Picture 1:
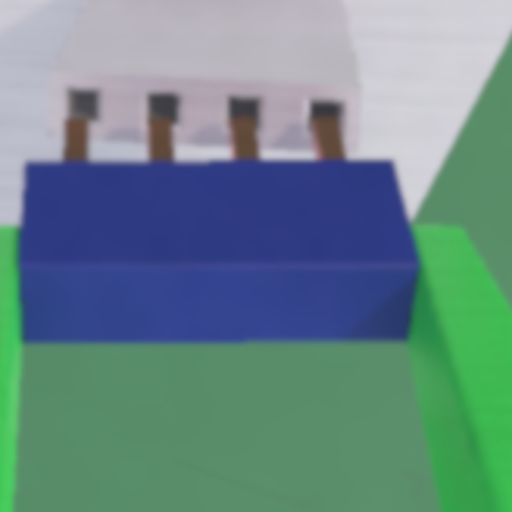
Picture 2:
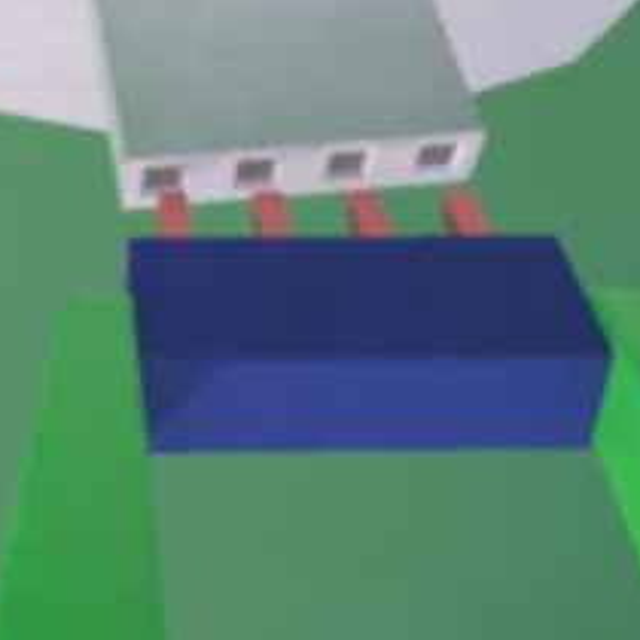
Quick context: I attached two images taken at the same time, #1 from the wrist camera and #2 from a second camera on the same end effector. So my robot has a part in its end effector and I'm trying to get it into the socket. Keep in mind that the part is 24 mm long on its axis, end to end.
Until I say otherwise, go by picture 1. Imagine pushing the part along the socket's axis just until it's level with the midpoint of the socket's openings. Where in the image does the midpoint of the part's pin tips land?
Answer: [202, 116]

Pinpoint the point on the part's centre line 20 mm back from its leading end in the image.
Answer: [213, 269]

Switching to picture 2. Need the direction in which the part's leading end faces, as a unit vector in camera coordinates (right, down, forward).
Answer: [-0.03, -0.52, 0.85]

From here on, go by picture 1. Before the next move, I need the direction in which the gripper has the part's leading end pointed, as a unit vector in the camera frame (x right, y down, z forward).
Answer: [0.00, -0.54, 0.84]

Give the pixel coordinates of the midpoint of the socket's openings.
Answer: [202, 112]

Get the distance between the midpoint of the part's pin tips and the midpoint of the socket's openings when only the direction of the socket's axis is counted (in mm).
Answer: 3.7 mm

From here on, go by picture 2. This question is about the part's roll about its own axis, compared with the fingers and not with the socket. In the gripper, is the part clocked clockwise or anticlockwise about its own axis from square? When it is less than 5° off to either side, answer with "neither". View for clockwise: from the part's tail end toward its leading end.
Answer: neither

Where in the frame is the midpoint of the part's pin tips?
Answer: [313, 202]

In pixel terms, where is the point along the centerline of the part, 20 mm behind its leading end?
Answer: [358, 364]

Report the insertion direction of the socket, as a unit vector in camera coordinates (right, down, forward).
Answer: [-0.13, -0.76, 0.63]

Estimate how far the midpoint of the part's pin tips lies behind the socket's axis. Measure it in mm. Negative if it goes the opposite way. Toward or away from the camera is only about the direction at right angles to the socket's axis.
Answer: -0.3

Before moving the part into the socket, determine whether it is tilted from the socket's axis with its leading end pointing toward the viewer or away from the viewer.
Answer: Away

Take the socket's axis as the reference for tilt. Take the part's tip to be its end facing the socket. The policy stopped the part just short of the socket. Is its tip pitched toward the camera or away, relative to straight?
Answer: Its tip is pitched away from the camera.

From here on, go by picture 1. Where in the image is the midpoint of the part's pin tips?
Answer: [200, 127]

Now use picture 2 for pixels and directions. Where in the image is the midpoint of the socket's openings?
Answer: [303, 170]

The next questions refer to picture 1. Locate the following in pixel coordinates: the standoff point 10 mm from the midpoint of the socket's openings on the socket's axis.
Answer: [197, 145]

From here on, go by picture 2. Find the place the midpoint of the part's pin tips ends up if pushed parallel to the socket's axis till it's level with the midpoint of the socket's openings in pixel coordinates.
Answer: [304, 167]

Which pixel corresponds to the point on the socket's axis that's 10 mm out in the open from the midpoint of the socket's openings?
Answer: [330, 268]
